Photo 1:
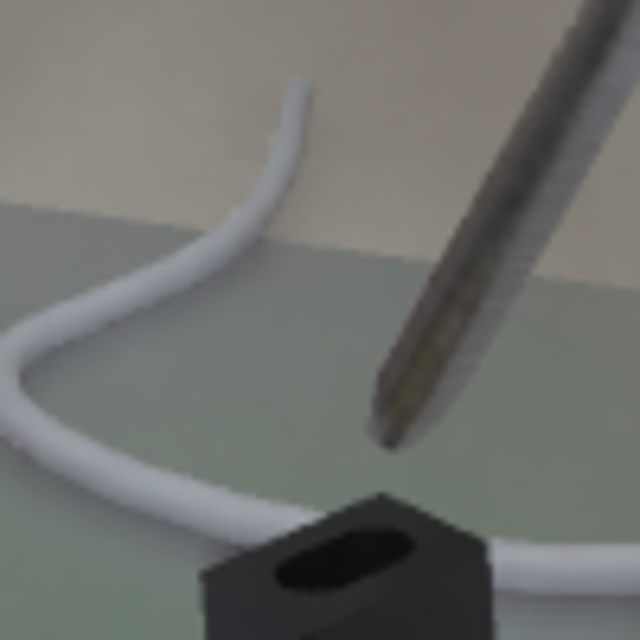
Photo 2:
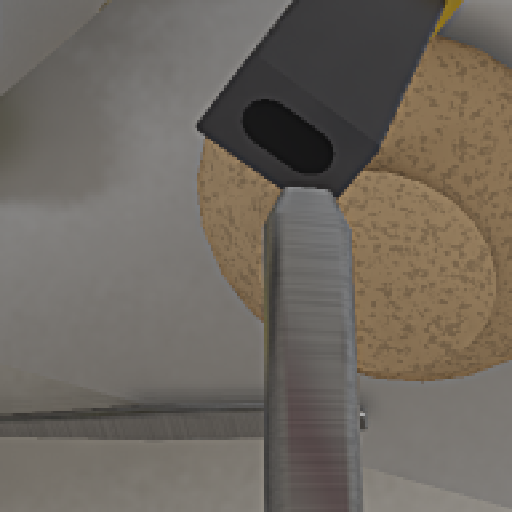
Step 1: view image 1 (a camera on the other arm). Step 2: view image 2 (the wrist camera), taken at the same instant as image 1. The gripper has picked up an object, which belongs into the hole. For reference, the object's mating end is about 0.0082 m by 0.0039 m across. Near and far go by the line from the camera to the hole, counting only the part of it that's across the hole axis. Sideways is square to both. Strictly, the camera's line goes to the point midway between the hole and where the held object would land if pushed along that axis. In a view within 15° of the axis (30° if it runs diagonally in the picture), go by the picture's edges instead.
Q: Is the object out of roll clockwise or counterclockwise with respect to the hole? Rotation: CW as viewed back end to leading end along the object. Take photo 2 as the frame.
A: counterclockwise
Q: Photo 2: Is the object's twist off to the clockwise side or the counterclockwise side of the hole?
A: counterclockwise
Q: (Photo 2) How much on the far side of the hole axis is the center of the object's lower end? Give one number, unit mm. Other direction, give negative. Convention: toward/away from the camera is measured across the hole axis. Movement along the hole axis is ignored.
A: 0.6
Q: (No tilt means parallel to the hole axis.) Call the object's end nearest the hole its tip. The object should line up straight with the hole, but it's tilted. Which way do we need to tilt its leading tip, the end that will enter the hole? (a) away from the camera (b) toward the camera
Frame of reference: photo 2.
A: a
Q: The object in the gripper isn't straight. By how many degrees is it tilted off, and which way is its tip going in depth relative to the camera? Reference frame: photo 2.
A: 21°, tip toward the camera
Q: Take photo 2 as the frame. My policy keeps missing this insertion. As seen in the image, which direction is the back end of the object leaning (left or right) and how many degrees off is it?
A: Right, 24 degrees
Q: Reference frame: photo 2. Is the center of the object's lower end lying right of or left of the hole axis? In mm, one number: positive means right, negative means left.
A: 4.2
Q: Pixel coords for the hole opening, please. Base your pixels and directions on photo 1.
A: (345, 559)
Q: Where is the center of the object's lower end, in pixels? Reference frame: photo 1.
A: (390, 439)
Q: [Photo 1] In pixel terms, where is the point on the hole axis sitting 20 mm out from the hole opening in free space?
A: (322, 259)
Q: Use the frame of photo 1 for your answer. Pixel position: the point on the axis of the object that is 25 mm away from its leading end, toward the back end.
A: (583, 91)
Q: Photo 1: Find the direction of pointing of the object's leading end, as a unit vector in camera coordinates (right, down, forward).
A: [-0.46, 0.87, 0.19]
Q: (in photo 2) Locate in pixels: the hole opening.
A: (288, 137)
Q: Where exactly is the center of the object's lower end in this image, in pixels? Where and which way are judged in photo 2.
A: (306, 194)
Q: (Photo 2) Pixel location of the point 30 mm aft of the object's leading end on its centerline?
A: (314, 491)
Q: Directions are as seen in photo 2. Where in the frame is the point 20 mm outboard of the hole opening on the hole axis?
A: (226, 237)
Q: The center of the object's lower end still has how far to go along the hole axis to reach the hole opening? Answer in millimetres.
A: 6.7 mm
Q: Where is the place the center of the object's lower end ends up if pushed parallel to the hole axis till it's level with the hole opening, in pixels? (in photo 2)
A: (323, 163)
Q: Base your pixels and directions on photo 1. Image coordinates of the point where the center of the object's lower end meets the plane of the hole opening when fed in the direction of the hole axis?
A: (397, 536)
